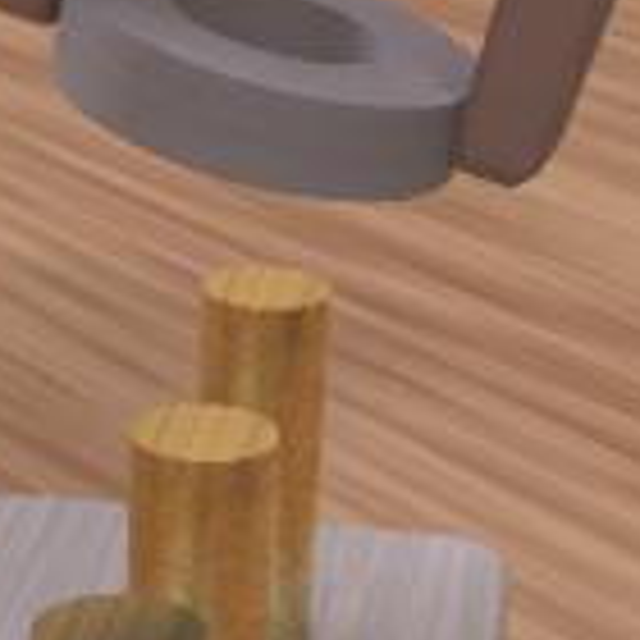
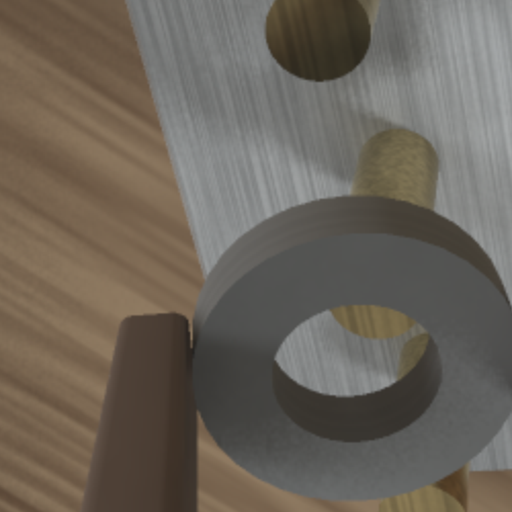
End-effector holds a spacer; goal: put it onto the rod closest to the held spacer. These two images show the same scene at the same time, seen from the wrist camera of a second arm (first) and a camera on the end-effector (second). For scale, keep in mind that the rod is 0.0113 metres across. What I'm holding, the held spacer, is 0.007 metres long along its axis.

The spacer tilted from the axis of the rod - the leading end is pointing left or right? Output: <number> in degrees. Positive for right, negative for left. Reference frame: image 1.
-11

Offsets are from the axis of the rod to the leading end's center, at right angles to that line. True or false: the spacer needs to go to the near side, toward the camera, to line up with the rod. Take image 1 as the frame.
True

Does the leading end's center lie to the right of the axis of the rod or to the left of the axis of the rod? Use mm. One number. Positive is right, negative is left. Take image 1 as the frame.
2.7

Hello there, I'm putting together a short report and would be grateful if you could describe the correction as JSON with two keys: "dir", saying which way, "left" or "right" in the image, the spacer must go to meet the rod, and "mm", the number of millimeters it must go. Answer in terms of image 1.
{"dir": "left", "mm": 2.7}

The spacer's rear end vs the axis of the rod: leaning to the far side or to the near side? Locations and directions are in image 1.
Near side

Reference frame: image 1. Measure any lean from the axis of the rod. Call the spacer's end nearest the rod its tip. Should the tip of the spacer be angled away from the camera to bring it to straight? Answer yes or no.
no

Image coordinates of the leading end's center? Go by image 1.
(254,115)

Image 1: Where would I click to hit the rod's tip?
(204,432)

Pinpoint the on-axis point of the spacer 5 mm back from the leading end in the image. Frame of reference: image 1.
(270,52)

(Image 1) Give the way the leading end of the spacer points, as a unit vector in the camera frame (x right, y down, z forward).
[-0.26, 0.85, 0.47]

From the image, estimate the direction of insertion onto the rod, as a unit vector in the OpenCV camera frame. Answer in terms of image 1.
[-0.06, 0.90, 0.43]

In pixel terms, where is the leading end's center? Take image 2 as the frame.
(349,331)

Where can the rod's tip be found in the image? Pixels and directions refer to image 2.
(374,299)

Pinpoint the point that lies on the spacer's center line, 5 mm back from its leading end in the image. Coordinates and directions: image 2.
(354,360)

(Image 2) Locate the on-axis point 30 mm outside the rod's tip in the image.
(346,466)

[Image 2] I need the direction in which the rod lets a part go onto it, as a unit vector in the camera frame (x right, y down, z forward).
[0.23, -0.50, 0.83]

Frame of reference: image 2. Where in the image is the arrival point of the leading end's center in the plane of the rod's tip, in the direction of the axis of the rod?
(370,222)

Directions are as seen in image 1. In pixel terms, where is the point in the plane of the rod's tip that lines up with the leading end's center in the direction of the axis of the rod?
(242,384)

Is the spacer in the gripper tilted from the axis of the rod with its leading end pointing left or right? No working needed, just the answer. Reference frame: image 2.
Left
